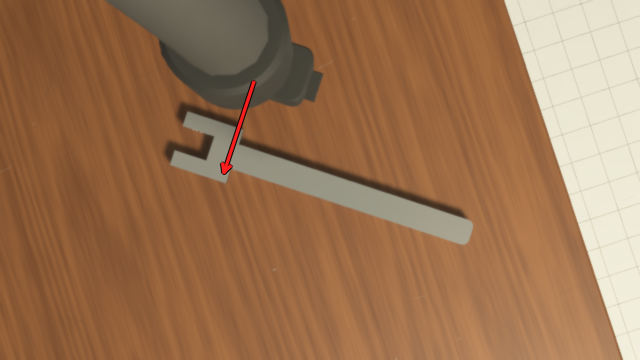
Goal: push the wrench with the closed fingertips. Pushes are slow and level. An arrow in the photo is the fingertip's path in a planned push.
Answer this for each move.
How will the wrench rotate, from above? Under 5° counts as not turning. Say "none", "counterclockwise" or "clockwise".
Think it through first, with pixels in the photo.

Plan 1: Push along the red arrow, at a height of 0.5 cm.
Center of mass: (311, 181)
Path: (253, 82) to (223, 172)
Looking along the push, its line passes 5.6 cm right of the center of mass.
Pushing on the right turns it counterclockwise.
Answer: counterclockwise
